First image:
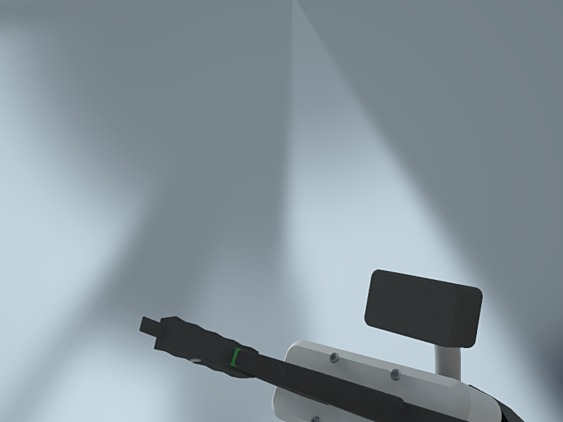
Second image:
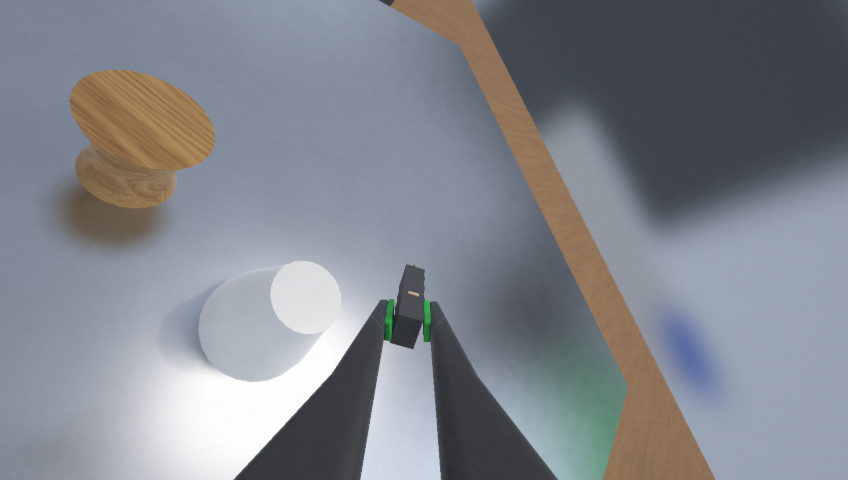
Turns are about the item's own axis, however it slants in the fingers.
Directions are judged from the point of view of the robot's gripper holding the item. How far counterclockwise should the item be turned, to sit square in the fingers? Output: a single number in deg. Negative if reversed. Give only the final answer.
15
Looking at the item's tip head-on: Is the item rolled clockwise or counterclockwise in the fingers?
Counterclockwise
